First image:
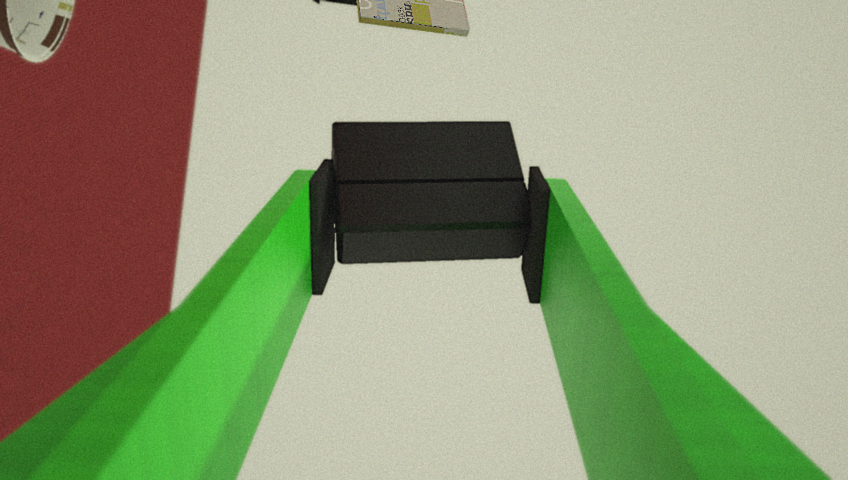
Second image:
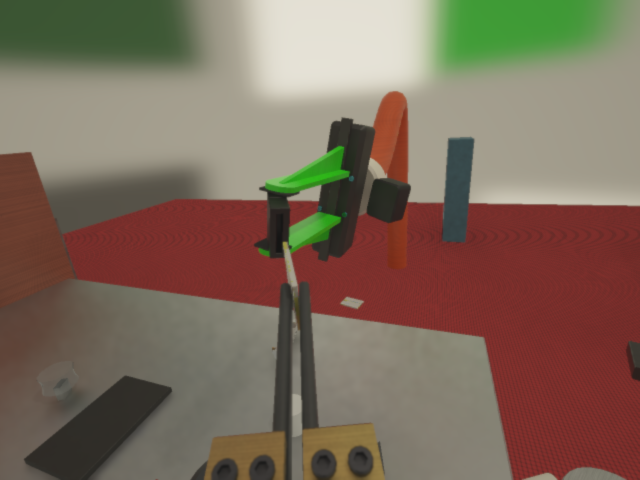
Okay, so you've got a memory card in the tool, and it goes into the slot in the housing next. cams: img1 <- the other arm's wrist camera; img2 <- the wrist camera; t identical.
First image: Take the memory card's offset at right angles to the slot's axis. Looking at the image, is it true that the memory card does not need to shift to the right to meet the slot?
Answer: Yes
